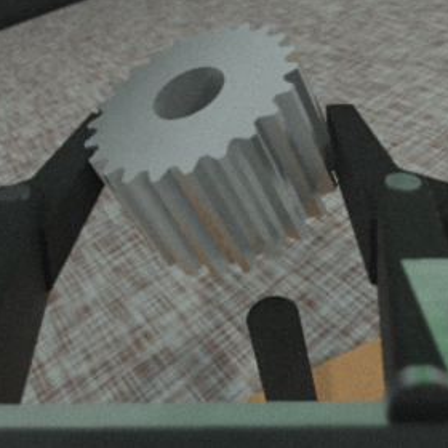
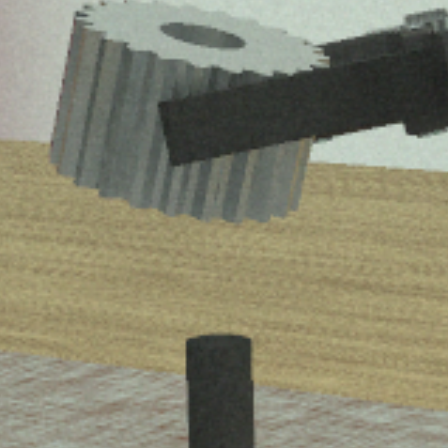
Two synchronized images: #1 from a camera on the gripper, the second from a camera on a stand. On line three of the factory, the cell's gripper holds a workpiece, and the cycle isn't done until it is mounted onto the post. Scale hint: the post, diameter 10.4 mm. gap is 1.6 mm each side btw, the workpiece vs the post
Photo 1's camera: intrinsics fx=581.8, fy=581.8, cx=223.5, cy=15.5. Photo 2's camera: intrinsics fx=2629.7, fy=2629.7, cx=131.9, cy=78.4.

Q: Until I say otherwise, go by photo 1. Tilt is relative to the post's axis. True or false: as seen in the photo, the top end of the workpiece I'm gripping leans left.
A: True
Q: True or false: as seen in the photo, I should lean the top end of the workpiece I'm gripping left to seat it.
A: False
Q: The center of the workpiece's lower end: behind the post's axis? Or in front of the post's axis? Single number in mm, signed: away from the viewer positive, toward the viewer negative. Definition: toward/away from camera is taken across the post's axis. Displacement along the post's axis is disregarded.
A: 6.9
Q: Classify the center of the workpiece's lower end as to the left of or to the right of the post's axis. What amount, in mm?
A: 0.5 mm left
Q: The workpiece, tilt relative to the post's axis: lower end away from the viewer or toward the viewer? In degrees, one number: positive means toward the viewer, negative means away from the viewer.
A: -8
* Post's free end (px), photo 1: (272, 317)
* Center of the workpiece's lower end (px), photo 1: (238, 182)
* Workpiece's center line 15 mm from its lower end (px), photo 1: (207, 125)
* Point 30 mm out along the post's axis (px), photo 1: (242, 187)
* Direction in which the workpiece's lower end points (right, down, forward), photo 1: [0.39, 0.81, 0.45]
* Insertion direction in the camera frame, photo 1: [0.20, 0.93, 0.31]
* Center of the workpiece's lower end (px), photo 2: (174, 178)
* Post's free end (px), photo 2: (218, 341)
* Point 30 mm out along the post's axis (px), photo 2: (212, 151)
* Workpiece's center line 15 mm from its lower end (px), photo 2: (192, 86)
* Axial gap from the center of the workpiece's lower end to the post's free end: 26.5 mm
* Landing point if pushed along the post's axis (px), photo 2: (179, 346)
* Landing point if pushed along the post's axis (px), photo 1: (264, 291)
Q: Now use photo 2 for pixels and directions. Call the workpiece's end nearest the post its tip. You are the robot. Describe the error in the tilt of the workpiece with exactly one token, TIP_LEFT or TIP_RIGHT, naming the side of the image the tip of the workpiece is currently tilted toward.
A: TIP_LEFT
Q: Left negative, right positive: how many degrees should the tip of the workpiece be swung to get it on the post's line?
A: 13°
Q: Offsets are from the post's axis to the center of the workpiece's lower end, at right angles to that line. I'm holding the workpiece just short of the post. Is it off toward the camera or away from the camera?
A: It's off toward the camera.
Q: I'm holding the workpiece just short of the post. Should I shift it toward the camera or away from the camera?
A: I should shift it away from the camera.
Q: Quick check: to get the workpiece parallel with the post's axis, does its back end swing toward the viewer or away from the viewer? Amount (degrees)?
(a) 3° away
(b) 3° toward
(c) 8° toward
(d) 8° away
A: d
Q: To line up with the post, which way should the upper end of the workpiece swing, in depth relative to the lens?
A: Away from the lens
